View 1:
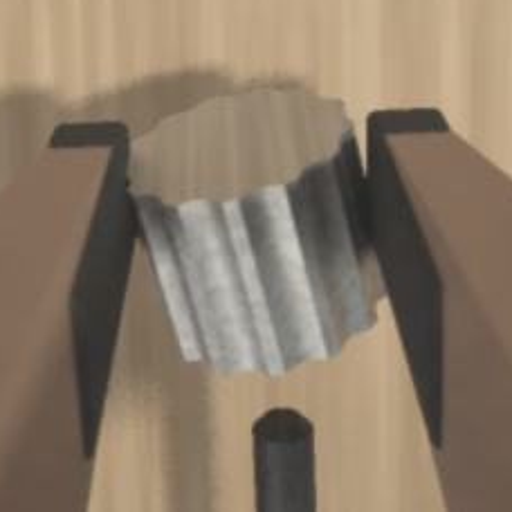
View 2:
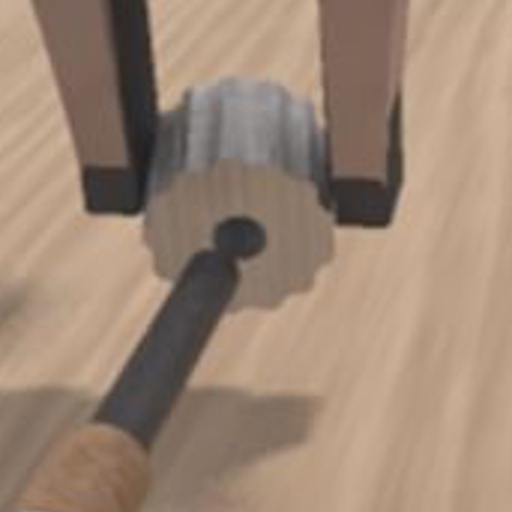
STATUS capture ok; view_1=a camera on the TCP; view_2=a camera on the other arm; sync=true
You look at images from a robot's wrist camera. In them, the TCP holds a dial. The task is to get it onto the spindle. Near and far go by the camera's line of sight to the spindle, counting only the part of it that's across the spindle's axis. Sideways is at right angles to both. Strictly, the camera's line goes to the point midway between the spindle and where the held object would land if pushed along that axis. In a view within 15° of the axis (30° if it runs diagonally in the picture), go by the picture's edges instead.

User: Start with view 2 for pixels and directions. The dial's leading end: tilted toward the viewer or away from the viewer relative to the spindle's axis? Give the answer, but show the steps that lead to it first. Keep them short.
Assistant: Leading end at (239,238)
20 mm back along its center line: (242,157)
If it were straight, that would be at (270,184)
The difference has a component of 11.8 px toward the viewer
At about 6.28 px/mm, that's 11.8 / 6.28 = 1.9 mm
Its rear end leans asin(1.9 / 20) = 5° that way, so its leading end points away from the viewer
Answer: Away
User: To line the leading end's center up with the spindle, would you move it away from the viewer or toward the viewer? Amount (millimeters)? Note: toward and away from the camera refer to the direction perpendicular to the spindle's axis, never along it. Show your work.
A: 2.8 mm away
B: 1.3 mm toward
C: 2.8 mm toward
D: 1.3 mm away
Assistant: View 2: leading end at (239,238), spindle at (215,269)
View 1: leading end at (276,300), spindle at (282,416)
Let g be the gap along the axis, d the offset away from view 2's camera, and s the offset to the right in view 2
s ≈ 0.7 mm
In view 2 it looks 5.2 mm out along the axis: 0.47 g - 0.88 d = 5.2
In view 1 it looks 12.6 mm out along the axis: 0.89 g + 0.4 d + 0.24 s = 12.6
Solving: g = 13.4 mm, d = 1.3 mm
Answer: B
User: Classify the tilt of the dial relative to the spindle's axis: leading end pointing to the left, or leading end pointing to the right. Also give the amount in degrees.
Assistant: 16 deg right
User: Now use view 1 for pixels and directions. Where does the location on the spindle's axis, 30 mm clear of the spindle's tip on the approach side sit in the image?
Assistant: (272,165)
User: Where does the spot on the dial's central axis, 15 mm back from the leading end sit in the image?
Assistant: (246,189)
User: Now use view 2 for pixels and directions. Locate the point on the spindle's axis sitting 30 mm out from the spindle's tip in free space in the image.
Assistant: (265,183)
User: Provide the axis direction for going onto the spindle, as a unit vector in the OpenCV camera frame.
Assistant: [-0.19, 0.39, -0.90]
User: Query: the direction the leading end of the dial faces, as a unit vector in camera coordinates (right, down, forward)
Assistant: [0.02, 0.59, -0.81]
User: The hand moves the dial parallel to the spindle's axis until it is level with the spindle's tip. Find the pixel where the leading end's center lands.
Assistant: (215,280)
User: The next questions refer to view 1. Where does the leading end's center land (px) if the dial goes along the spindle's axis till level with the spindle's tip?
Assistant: (281,409)
